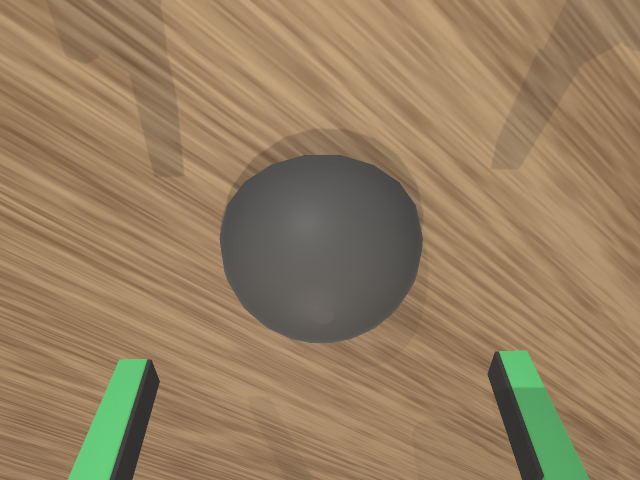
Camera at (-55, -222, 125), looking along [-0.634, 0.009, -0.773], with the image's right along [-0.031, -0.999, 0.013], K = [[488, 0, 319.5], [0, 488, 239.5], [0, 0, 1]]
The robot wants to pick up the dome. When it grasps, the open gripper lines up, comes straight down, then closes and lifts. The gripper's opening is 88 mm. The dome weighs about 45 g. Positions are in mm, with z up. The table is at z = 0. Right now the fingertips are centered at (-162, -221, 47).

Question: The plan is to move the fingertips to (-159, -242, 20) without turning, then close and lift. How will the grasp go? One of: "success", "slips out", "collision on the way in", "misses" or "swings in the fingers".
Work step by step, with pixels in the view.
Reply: Open fingertips: (246, 286) and (538, 279)
Their height above the table: 20 mm
Way in: a finger hits the dome at (245, 300).
Answer: collision on the way in

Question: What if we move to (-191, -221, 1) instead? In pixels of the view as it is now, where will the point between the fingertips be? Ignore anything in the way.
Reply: (323, 308)

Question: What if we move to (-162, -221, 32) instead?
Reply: (322, 323)
